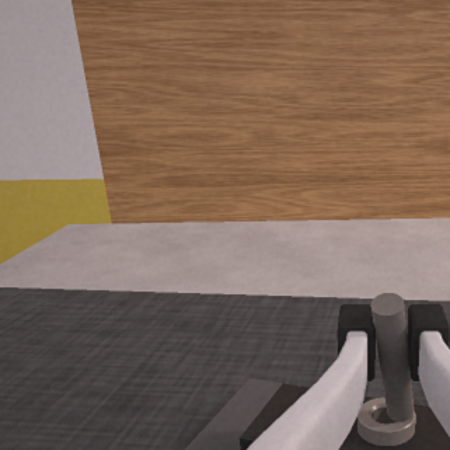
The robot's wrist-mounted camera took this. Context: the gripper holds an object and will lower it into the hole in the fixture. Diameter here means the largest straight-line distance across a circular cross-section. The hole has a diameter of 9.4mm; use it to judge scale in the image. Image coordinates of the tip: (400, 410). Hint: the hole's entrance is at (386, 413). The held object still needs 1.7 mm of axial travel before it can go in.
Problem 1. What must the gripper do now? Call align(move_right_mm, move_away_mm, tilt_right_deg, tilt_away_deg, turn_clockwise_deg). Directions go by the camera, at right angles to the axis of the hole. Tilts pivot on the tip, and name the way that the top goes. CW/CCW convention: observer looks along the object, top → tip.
align(-4.5, 0.6, 6, 20, 0)
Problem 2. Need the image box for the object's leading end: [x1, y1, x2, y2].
[387, 399, 414, 421]
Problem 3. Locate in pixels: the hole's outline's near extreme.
(385, 422)
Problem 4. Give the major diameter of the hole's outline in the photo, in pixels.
29 px
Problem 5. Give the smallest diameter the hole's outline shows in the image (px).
17 px
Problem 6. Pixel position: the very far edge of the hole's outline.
(386, 404)
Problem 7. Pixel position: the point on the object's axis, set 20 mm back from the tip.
(395, 369)
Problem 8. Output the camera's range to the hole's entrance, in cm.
17.5 cm
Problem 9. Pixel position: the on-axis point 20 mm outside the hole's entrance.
(387, 358)
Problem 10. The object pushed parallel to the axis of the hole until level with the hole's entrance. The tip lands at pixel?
(400, 414)
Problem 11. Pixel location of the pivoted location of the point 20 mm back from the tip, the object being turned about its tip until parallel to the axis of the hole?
(402, 354)
